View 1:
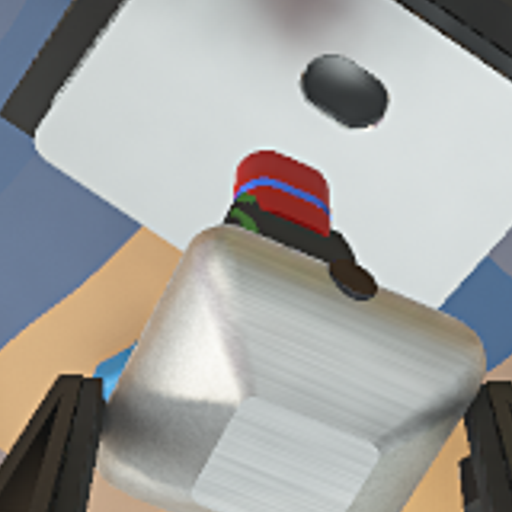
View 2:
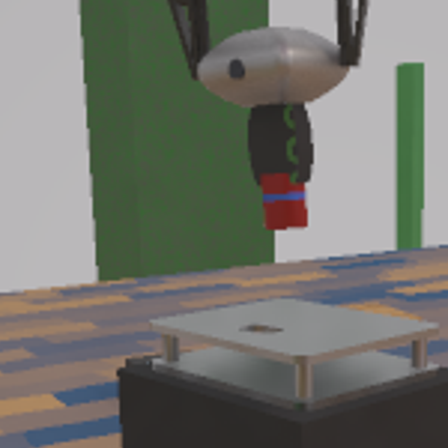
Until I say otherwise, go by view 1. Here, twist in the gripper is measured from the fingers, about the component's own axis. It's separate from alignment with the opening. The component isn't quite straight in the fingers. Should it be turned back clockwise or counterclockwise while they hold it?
It should be turned back counterclockwise, 26 degrees.
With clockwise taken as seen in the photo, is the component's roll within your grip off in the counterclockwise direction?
No
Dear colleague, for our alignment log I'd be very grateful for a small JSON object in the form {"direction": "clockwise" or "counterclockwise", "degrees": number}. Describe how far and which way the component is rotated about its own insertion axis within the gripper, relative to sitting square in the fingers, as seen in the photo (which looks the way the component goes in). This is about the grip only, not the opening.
{"direction": "clockwise", "degrees": 26}
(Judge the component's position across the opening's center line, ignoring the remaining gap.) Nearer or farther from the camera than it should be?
farther
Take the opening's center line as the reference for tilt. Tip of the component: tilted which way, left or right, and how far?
4° to the left
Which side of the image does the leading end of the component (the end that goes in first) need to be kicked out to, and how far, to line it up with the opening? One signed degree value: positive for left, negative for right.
-4°
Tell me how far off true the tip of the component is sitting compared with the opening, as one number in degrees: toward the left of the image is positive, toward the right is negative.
4°
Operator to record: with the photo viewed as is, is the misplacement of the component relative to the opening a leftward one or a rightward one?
Leftward
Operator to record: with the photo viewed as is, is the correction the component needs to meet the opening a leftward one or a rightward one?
Rightward
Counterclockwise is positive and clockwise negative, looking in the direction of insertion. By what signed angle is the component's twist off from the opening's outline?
+10°
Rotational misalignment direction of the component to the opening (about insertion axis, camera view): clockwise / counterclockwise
counterclockwise
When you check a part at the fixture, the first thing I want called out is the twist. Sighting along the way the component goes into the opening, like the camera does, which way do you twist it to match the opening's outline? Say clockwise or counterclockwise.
clockwise
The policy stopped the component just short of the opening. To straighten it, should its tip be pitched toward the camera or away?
Its tip should be pitched away from the camera.
